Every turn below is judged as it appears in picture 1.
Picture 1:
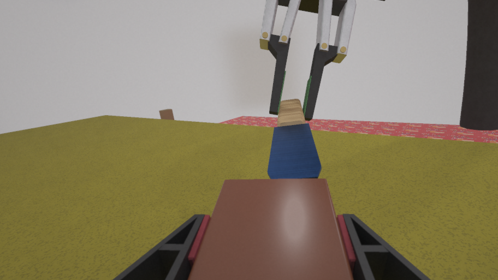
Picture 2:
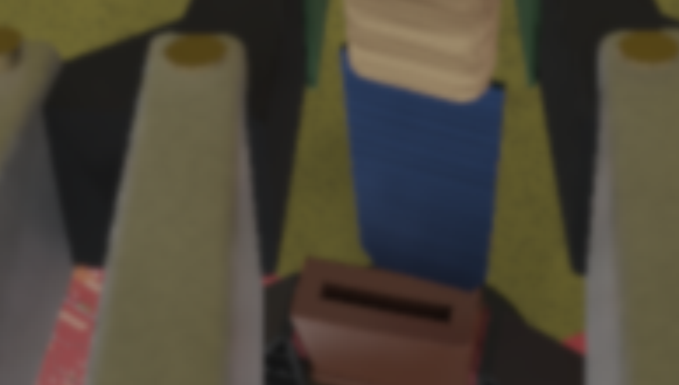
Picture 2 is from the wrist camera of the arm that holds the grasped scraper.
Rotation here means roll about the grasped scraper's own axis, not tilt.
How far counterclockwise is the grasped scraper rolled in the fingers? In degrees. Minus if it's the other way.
18
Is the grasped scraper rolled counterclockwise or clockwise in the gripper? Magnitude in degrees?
Counterclockwise, 18 degrees
